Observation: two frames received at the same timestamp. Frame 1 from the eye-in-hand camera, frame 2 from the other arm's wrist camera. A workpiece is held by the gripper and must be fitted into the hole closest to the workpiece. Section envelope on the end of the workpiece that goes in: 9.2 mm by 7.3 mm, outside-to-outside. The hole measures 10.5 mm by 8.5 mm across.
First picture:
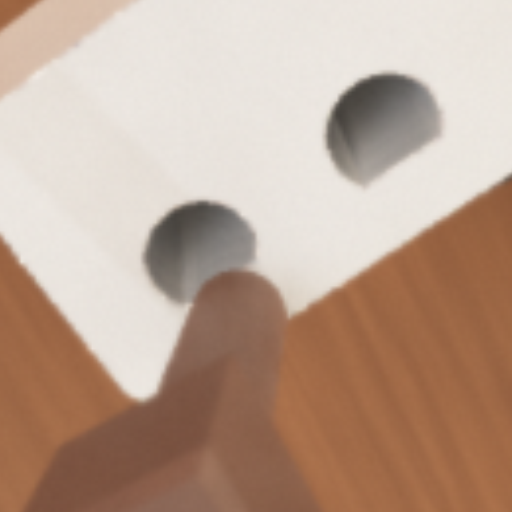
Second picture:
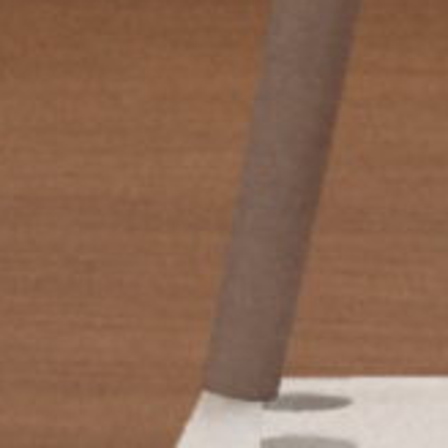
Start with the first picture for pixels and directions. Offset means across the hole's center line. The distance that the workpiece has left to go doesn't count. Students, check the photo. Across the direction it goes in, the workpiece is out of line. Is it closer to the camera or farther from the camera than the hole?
Farther
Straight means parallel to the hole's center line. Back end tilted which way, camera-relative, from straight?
Toward the camera.
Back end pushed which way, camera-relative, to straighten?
Away from the camera.
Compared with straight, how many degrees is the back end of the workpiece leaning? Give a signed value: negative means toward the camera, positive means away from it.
-12°
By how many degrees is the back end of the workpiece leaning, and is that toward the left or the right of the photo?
5°, toward the left.
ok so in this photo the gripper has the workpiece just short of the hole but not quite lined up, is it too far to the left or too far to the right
too far to the right
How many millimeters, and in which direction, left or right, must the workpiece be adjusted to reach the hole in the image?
2.6 mm, left
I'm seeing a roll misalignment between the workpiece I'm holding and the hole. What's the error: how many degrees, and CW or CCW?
5° CW
